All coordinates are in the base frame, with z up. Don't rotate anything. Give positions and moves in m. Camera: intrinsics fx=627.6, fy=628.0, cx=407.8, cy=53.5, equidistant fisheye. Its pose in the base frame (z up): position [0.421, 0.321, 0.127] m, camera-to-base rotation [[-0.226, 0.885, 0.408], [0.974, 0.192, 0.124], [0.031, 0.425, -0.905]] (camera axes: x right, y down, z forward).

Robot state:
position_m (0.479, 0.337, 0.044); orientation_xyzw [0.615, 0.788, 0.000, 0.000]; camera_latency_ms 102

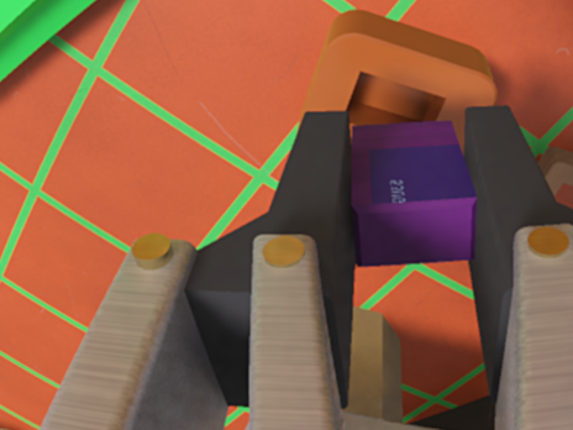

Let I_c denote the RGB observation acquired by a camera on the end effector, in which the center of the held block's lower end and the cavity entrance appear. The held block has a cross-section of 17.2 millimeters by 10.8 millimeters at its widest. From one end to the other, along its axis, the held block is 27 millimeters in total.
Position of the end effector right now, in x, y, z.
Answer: (0.479, 0.337, 0.044)
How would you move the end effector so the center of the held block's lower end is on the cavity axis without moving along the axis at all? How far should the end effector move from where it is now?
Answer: (0.004, 0.000, 0.000)
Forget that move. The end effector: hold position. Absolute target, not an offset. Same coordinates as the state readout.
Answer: (0.479, 0.337, 0.044)
